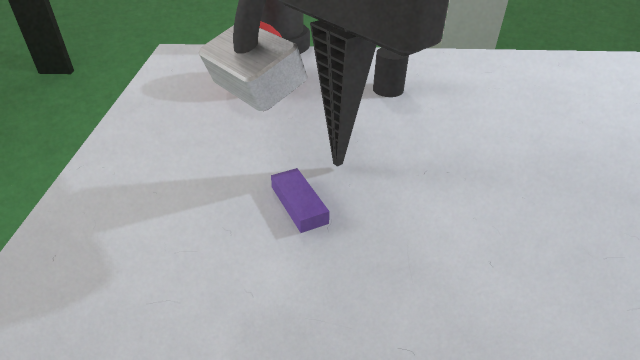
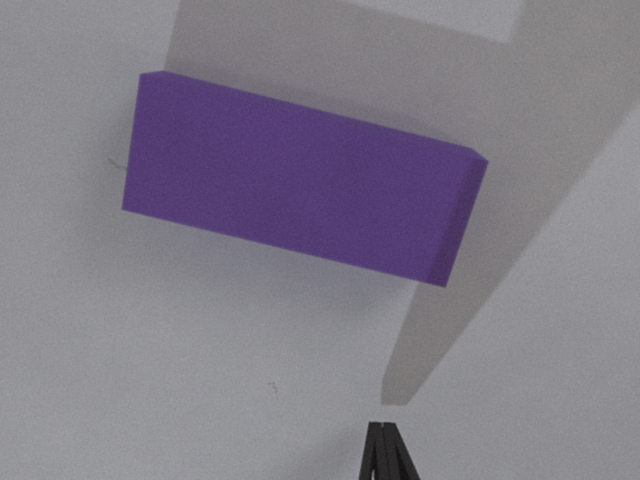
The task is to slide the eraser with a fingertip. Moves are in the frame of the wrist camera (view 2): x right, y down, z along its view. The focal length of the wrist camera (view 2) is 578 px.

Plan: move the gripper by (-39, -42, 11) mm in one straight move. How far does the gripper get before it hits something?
About 15 mm

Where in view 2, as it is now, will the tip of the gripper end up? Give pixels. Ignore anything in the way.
(199, 228)
